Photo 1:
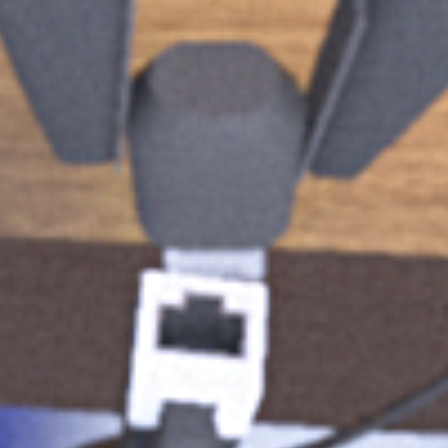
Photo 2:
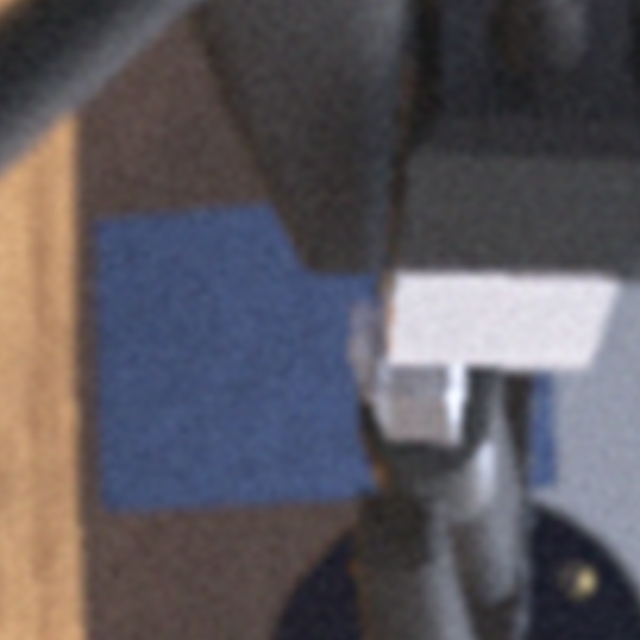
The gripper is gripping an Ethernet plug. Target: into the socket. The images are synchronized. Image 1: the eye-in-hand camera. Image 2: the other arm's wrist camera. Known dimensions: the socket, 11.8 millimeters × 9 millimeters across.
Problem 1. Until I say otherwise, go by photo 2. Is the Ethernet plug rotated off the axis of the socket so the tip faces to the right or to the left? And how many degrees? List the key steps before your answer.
Tip at (416, 332)
30 mm back along its center line: (434, 423)
If it were straight, that would be at (401, 450)
The difference has a component of 28.5 px to the right
At about 9.77 px/mm, that's 28.5 / 9.77 = 2.9 mm
Its rear end leans asin(2.9 / 30) = 6° that way, so its tip points to the left
=> Left, 6 deg
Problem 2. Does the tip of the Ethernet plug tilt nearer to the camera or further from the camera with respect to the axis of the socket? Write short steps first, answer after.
Tip at (416, 332)
30 mm back along its center line: (434, 423)
If it were straight, that would be at (401, 450)
The difference has a component of 30.7 px further from the camera
At about 9.14 px/mm, that's 30.7 / 9.14 = 3.4 mm
Its rear end leans asin(3.4 / 30) = 7° that way, so its tip points nearer to the camera
=> Nearer
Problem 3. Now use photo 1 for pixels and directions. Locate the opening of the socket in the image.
(201, 331)
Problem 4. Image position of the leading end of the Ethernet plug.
(214, 254)
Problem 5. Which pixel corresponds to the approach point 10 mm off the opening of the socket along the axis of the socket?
(209, 297)
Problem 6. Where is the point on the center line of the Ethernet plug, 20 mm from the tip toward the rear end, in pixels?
(214, 184)
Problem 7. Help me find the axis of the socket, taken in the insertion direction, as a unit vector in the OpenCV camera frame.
[-0.08, 0.47, 0.88]
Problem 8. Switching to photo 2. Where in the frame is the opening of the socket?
(487, 272)
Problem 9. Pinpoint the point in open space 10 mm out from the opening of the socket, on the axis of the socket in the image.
(477, 322)
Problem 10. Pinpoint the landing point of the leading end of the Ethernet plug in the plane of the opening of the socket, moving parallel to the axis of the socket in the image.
(424, 272)
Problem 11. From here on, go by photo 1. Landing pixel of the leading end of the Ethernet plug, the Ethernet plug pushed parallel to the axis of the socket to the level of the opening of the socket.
(205, 297)
